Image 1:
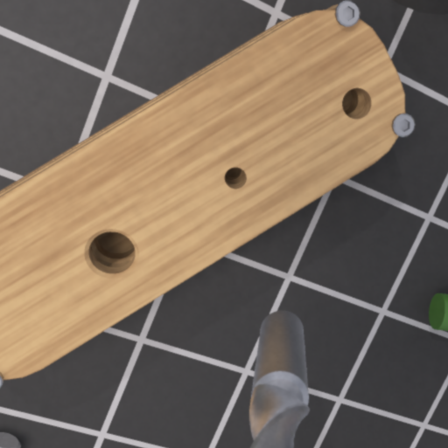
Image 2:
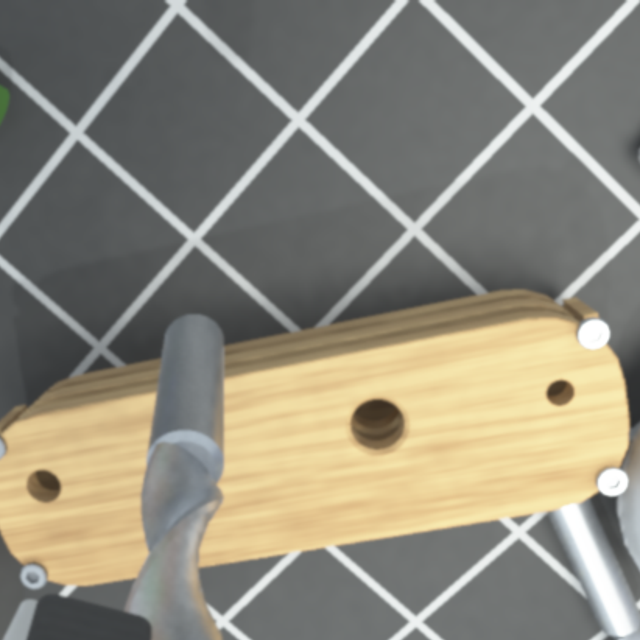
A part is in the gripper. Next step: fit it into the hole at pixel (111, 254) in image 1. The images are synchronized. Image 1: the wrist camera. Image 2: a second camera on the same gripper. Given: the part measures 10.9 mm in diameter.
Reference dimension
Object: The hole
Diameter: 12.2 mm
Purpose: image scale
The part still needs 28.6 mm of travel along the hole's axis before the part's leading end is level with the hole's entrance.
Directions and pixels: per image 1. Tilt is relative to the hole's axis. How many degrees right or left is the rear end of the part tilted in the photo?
9° left.
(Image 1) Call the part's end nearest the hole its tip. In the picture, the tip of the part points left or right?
right
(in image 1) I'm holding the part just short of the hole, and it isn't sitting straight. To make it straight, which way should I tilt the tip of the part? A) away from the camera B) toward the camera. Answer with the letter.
B
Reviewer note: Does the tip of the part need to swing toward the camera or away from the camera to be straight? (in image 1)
The tip needs to swing 7° toward the camera.
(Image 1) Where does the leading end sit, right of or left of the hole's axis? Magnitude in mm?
Right, 41.6 mm
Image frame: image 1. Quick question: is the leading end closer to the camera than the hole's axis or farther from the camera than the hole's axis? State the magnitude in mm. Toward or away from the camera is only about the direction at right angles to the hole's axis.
Farther, 15.8 mm
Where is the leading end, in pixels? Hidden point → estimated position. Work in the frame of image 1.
[282, 329]
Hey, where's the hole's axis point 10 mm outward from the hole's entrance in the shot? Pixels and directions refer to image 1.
[108, 265]
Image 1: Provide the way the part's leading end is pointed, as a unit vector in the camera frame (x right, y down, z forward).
[-0.08, -0.20, 0.98]
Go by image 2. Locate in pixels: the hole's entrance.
[377, 425]
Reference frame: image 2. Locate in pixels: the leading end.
[194, 339]
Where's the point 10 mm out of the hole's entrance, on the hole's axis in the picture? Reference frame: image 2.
[379, 441]
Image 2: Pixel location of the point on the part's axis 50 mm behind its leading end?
[183, 487]
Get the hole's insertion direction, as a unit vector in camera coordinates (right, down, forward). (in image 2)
[0.09, -0.28, 0.96]
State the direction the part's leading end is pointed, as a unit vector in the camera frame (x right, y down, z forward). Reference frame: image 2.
[-0.03, -0.43, 0.90]
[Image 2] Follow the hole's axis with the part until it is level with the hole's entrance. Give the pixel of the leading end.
[215, 307]
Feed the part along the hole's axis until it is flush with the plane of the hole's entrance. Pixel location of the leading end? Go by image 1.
[266, 291]
